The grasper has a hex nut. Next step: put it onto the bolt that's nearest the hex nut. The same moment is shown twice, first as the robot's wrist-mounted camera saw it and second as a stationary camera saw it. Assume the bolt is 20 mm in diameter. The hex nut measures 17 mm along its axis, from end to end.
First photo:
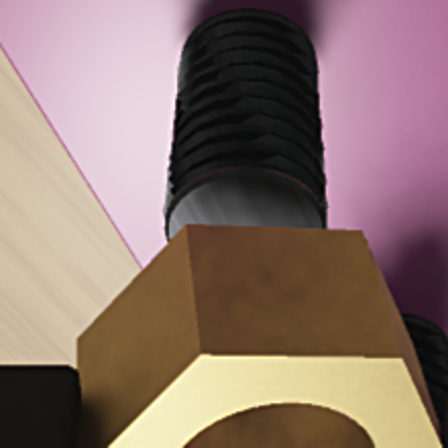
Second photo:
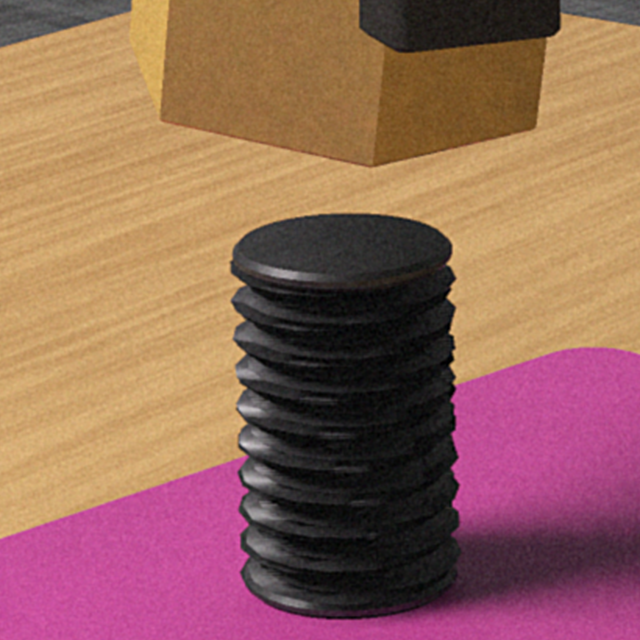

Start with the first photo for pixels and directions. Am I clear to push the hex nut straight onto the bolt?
Not yet. Swing the hex nut's back end 8° left and 4° farther from the camera, pivoting on its leading end. Shift the hex nut 0.1 cm left and 0.1 cm closer to the camera. Then push it straight on.
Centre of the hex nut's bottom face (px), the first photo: (249, 339)
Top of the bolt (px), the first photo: (245, 232)
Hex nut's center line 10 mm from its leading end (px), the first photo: (261, 417)
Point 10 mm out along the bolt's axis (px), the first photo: (244, 301)
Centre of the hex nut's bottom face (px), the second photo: (330, 86)
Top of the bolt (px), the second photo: (342, 242)
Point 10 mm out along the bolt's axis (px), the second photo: (339, 132)
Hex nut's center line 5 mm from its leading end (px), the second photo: (335, 32)
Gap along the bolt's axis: 1.4 cm
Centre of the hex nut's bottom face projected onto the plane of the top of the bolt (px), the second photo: (334, 245)
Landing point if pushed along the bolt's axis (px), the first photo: (250, 238)
